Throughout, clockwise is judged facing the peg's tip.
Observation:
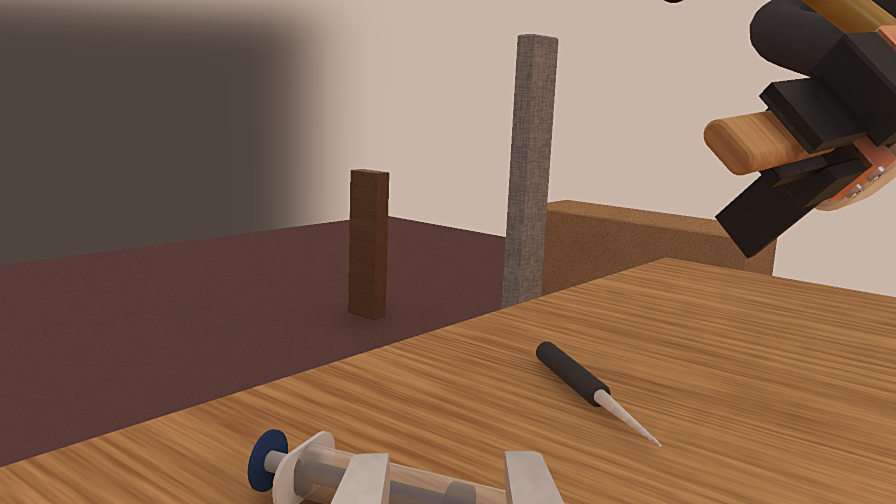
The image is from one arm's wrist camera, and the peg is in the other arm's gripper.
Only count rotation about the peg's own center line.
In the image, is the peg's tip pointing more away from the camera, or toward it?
Toward
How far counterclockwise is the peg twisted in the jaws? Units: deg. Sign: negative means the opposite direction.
3
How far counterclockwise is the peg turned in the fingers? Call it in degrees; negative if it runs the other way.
3
